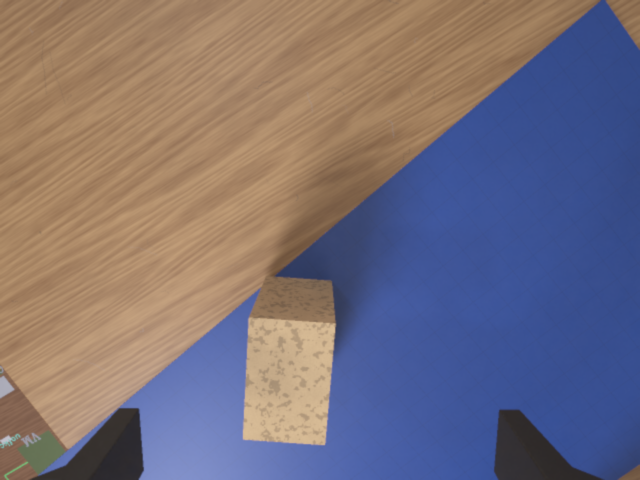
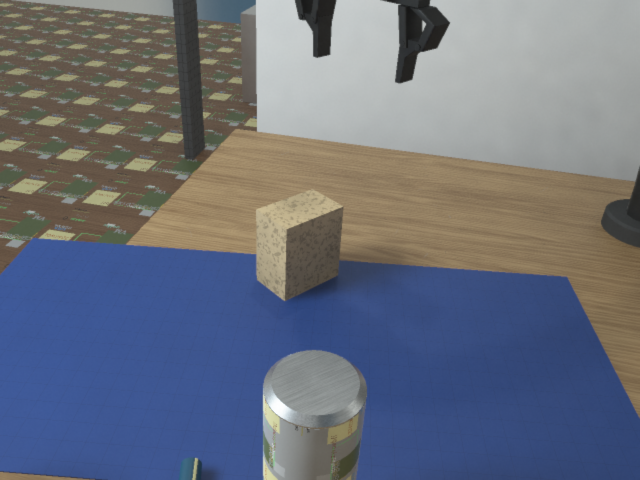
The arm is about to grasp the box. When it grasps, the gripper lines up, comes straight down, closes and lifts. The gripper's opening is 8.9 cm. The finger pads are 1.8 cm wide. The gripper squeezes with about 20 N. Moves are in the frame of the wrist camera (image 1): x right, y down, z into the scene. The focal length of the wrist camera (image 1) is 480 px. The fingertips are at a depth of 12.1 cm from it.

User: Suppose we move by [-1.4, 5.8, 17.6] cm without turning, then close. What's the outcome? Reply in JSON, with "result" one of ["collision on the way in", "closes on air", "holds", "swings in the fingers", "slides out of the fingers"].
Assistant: {"result": "holds"}

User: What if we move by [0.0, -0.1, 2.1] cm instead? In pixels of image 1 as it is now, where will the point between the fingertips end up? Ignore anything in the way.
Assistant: [319, 409]

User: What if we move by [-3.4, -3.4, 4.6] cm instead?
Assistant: [220, 288]

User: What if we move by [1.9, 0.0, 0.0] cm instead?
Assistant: [392, 440]

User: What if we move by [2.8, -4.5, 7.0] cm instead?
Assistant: [390, 254]

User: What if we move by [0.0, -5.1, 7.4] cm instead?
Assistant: [319, 238]

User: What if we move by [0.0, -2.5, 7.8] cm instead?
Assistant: [319, 301]
